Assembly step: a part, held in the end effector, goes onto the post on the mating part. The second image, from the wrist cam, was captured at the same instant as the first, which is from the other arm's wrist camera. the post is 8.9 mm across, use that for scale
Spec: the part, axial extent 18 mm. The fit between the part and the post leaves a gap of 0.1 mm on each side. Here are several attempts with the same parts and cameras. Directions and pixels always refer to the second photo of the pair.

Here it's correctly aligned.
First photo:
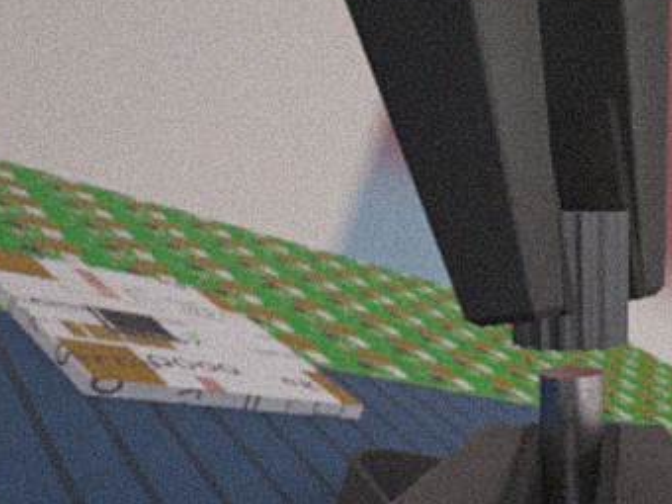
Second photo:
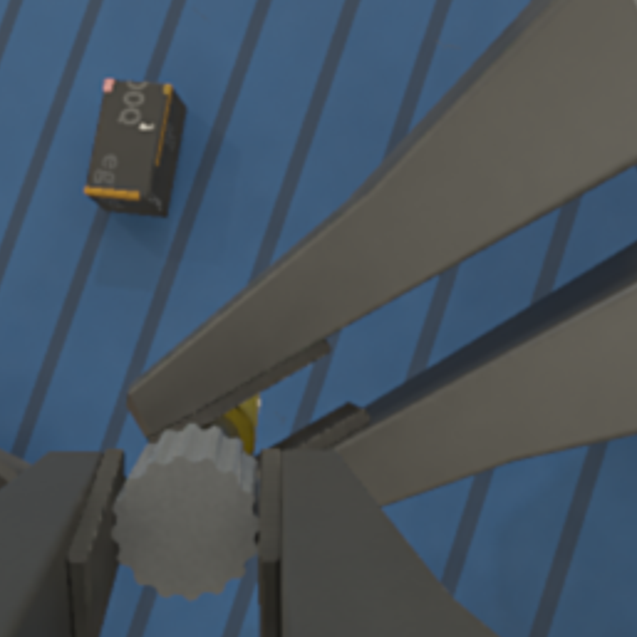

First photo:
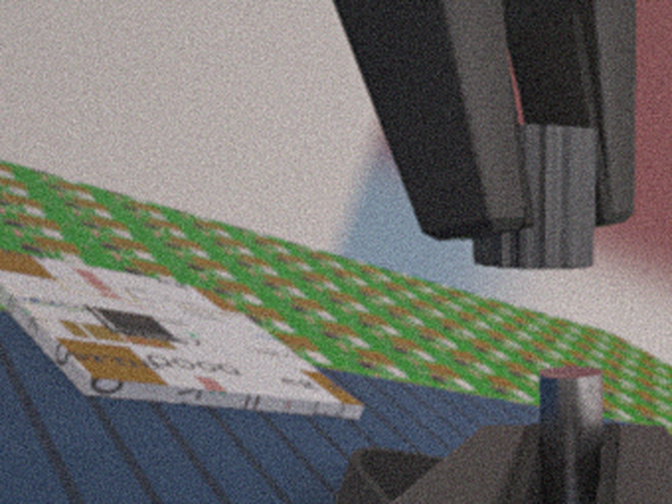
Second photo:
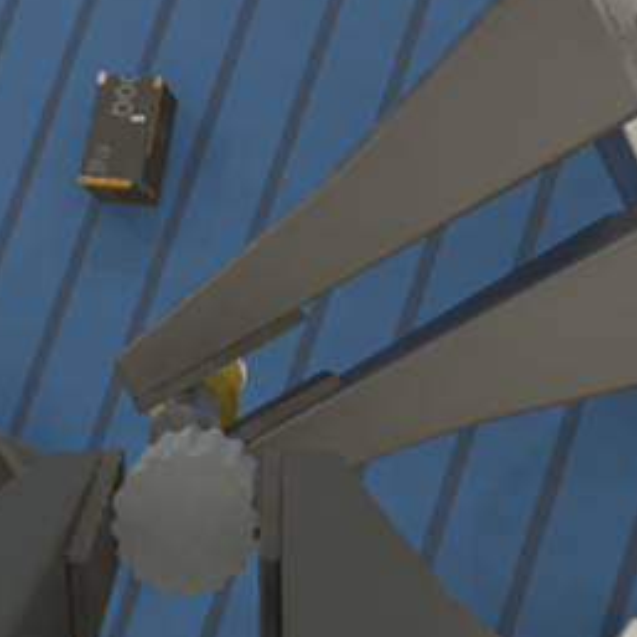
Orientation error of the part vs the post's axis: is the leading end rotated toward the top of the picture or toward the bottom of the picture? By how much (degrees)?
Down, 2°
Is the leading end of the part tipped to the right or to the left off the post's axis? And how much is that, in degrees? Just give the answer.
0°
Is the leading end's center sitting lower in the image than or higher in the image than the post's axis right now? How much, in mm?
Lower, 3.6 mm
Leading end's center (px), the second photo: (197, 490)
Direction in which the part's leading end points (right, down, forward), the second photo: [-0.01, -0.14, 0.99]

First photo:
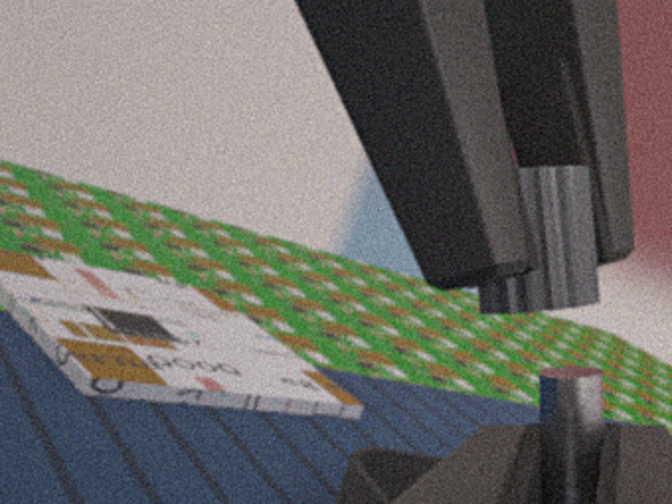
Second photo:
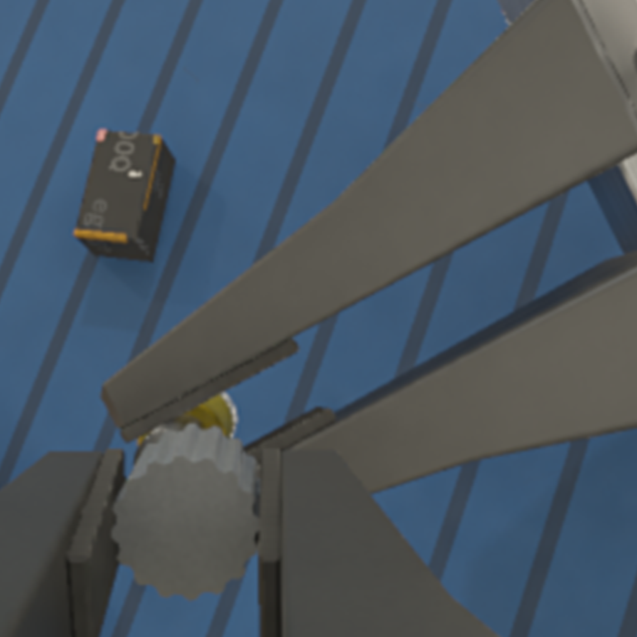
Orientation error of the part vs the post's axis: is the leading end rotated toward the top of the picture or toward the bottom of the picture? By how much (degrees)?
Up, 5°
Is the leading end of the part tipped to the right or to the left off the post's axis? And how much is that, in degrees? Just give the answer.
0°
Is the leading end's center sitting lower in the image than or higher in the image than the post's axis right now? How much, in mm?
Lower, 1.8 mm
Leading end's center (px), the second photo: (196, 488)
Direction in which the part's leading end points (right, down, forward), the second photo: [-0.02, -0.18, 0.98]

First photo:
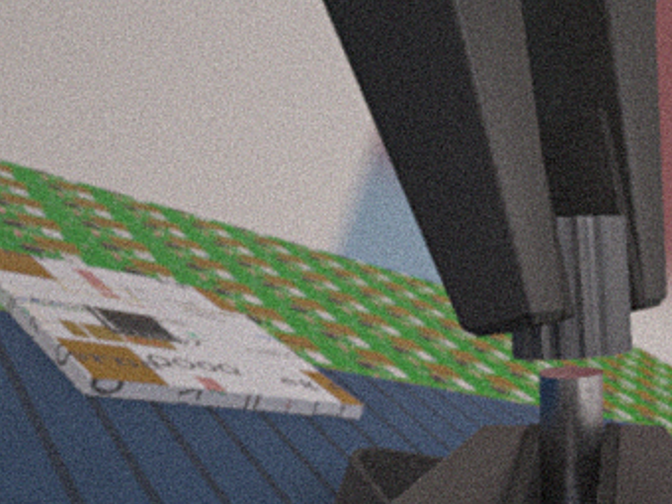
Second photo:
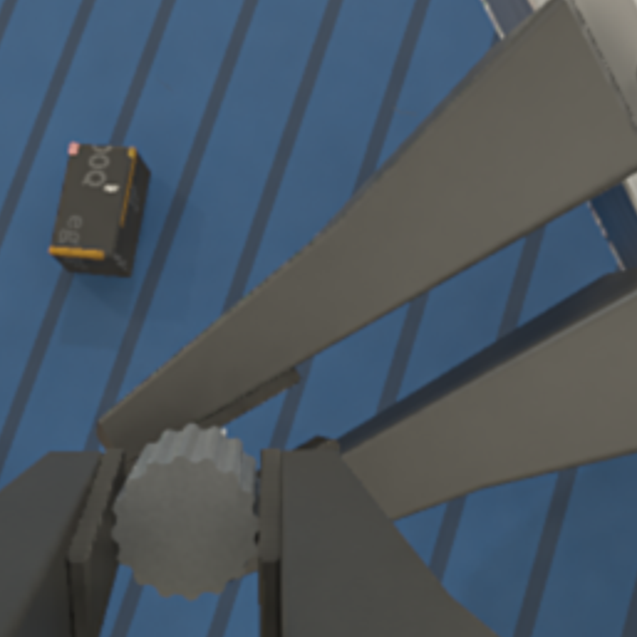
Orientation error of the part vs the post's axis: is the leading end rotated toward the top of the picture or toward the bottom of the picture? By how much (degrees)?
Up, 5°
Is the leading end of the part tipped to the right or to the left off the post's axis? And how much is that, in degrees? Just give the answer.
Right, 2°
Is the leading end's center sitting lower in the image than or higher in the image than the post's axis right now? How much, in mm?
Higher, 2.6 mm
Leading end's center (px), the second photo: (196, 488)
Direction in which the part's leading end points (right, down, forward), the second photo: [-0.02, -0.18, 0.98]
